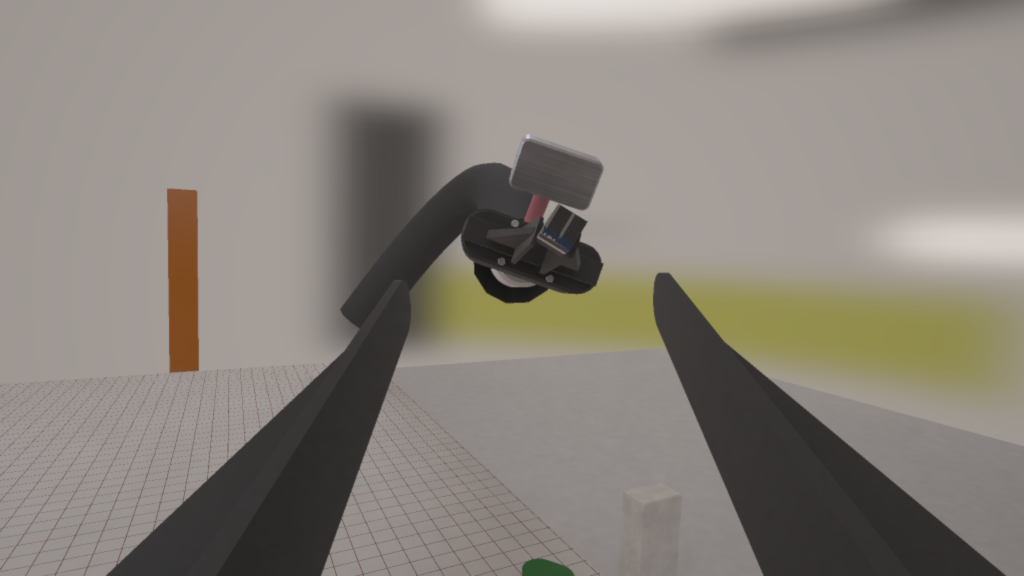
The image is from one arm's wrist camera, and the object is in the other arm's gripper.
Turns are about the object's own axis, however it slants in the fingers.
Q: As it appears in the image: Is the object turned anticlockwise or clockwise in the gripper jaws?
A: clockwise
